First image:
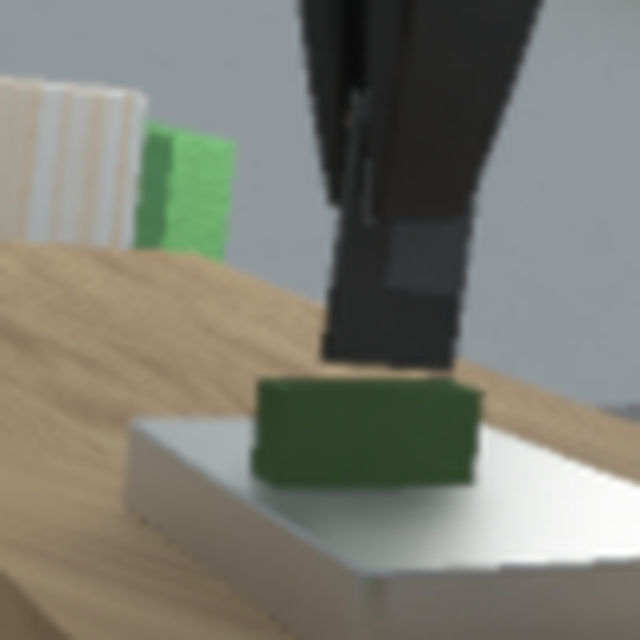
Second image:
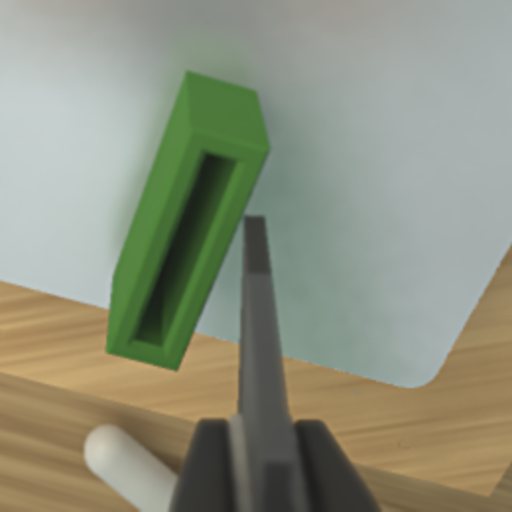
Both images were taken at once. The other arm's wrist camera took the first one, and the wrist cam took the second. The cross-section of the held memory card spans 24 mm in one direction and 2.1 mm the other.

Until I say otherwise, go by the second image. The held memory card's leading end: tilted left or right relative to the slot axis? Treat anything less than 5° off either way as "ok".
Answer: ok
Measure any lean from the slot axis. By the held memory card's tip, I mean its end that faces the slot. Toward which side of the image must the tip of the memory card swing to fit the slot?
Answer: Left
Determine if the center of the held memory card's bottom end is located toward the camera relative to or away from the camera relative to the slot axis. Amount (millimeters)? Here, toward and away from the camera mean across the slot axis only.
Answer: away, 5 mm
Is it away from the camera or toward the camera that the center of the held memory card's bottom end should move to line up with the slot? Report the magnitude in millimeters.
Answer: toward, 5 mm
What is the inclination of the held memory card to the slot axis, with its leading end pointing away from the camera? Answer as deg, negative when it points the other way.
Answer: 7
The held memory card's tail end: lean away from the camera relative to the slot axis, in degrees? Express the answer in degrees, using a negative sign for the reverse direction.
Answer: -7
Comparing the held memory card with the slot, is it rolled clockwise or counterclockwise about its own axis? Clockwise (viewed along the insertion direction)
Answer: counterclockwise
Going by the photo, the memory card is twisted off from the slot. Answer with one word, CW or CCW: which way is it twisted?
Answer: CCW
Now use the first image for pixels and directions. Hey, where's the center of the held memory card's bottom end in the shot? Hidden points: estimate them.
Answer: [388, 369]
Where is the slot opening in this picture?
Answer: [373, 384]
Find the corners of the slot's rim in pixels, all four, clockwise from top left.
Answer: [283, 380], [447, 382], [459, 386], [294, 385]
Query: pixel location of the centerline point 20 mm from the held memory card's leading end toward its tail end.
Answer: [408, 221]
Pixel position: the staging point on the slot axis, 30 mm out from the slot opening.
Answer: [395, 168]
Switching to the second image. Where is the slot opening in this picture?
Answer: [183, 258]
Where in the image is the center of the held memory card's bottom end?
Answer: [250, 319]
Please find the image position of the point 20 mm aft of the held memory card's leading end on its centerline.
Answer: [260, 468]
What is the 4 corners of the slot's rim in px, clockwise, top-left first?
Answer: [206, 155], [238, 164], [162, 351], [133, 344]
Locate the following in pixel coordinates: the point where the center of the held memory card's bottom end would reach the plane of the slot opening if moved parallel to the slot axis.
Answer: [247, 295]
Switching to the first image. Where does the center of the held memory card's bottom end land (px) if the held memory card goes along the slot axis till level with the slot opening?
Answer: [385, 396]
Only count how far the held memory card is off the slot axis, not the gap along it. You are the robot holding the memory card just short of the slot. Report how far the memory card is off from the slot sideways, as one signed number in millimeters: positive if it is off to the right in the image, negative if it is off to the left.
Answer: +2 mm
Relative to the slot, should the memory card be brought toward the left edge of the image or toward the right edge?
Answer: It should be brought toward the left edge.
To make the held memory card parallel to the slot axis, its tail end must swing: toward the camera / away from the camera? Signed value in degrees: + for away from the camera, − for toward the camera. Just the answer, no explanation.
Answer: -7
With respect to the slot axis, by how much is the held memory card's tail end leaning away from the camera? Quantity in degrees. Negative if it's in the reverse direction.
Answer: 7
